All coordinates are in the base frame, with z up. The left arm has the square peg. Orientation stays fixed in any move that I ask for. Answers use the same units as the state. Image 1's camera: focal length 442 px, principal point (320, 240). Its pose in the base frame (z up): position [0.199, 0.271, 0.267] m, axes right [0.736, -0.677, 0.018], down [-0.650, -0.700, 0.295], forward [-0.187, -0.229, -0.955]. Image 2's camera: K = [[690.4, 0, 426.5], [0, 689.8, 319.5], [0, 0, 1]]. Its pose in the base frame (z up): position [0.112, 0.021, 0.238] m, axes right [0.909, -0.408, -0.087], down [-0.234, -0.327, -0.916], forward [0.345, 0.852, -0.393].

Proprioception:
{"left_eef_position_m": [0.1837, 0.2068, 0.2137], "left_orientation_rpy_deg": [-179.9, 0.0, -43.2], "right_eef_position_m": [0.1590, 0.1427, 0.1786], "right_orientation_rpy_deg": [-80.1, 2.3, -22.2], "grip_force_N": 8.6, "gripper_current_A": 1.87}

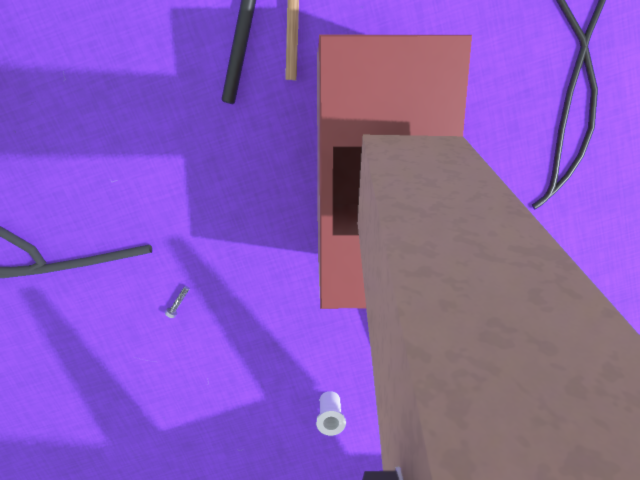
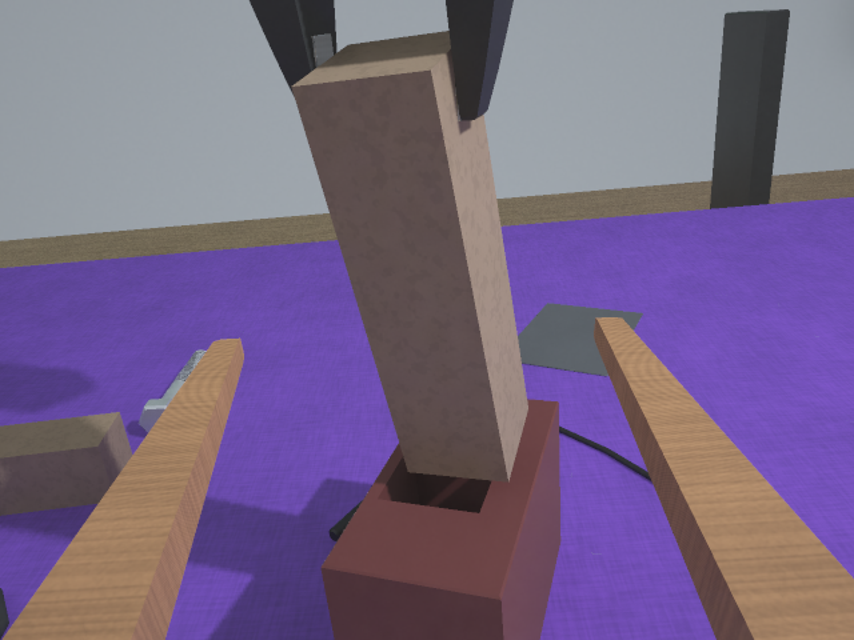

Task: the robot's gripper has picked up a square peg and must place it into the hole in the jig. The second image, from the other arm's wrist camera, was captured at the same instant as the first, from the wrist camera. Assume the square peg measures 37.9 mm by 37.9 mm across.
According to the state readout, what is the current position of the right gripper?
[0.1590, 0.1427, 0.1786]
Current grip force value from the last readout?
8.6 N
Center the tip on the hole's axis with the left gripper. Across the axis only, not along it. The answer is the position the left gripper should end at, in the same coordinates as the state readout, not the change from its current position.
[0.1721, 0.2088, 0.2137]
